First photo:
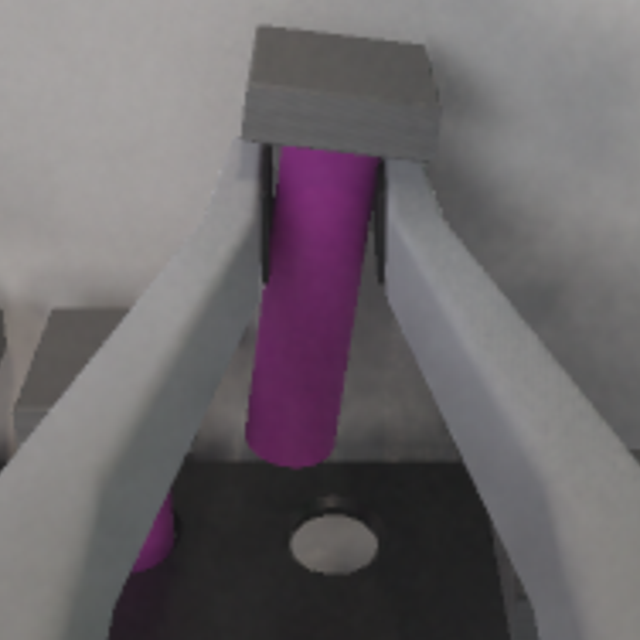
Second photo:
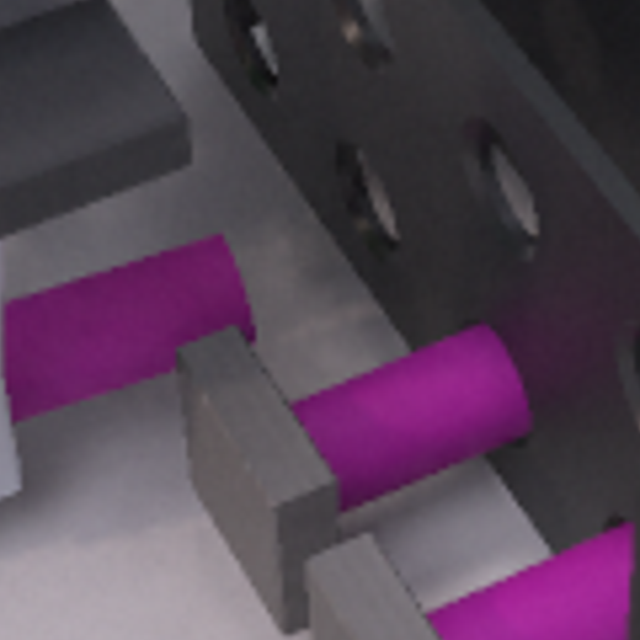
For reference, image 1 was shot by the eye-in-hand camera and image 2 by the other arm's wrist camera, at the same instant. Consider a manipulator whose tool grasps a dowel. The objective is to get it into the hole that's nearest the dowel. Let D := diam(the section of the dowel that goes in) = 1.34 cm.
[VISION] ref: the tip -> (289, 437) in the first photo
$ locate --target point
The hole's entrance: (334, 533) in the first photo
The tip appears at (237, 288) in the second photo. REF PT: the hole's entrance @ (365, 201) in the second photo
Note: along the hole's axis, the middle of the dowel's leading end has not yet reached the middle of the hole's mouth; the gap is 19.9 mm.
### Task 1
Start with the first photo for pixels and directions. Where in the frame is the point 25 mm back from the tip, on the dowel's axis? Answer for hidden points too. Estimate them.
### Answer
(311, 287)

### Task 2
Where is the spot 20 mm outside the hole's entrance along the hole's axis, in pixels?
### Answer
(334, 428)

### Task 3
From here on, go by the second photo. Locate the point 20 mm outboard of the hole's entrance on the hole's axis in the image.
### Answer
(213, 262)

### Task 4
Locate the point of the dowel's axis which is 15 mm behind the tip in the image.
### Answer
(112, 329)

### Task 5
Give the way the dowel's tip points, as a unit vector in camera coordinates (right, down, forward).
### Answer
[0.94, -0.30, 0.14]

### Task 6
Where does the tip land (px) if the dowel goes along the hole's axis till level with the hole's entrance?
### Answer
(391, 226)

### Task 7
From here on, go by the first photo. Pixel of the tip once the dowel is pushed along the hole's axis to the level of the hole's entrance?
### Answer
(291, 542)

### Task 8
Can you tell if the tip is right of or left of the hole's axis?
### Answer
left

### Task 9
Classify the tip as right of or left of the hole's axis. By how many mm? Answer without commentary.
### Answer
6.6 mm left

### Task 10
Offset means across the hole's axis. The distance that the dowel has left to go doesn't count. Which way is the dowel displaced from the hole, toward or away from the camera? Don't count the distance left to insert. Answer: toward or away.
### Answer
toward

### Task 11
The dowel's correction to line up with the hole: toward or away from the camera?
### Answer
Away

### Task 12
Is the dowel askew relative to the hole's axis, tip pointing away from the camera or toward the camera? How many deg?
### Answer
3 deg toward

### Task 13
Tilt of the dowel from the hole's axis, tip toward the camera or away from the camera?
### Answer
toward
